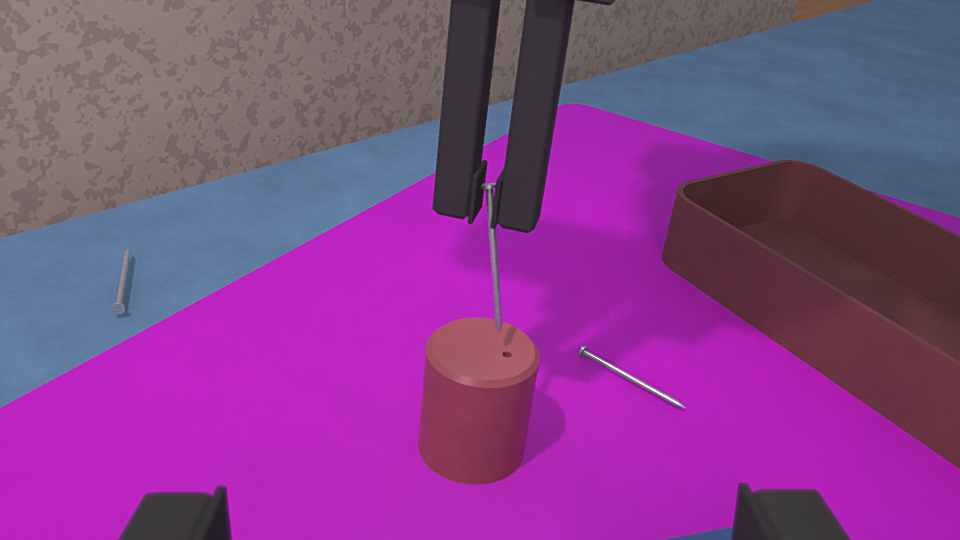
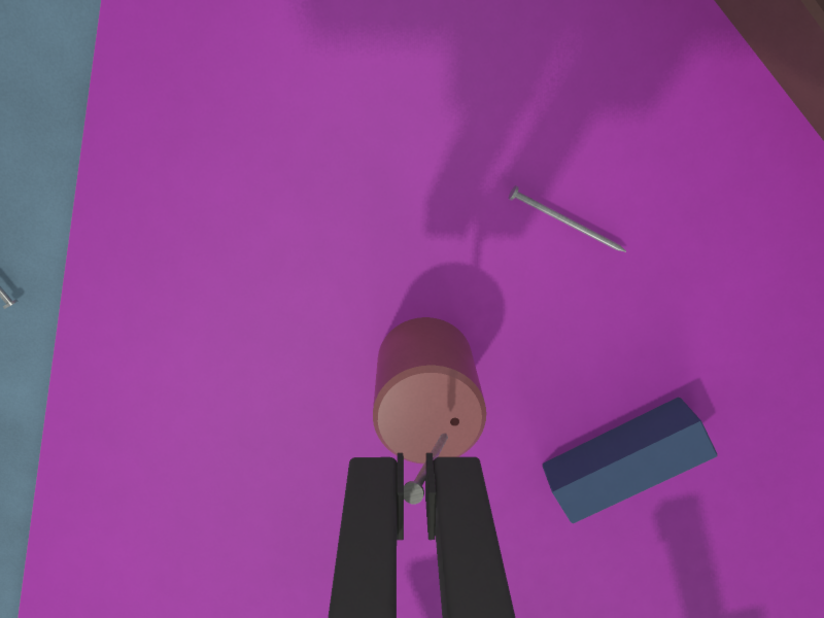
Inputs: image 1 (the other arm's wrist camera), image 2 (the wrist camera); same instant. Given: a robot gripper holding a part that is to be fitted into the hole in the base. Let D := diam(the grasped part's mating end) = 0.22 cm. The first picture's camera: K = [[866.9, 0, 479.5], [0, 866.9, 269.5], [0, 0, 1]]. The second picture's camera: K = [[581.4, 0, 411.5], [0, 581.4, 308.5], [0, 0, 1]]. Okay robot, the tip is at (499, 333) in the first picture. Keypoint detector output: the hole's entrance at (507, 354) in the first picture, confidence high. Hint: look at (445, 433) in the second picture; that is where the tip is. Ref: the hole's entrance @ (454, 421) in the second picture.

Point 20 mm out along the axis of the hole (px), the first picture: (514, 299)
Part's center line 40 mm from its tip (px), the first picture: (490, 202)
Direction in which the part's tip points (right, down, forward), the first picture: [0.07, 0.97, 0.22]
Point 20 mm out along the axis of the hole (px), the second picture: (460, 460)
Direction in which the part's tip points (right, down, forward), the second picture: [0.22, -0.08, 0.97]
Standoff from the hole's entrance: 6.8 mm
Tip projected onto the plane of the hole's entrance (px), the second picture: (444, 421)
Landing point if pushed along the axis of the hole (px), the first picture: (497, 351)

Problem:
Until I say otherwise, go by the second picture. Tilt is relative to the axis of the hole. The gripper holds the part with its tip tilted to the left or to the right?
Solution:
The tip is tilted to the right.

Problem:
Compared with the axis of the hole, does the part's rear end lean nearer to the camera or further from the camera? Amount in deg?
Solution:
Nearer, 18 deg

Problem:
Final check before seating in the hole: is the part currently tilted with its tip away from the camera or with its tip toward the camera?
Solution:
It is tilted with its tip 18° away from the camera.

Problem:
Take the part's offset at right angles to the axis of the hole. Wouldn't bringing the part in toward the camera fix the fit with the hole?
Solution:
No

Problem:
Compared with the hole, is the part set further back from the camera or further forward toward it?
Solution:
Further forward

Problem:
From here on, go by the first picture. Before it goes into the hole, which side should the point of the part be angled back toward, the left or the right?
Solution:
It should be angled back toward the left.

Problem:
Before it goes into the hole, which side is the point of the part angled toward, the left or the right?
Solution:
It's angled toward the right.
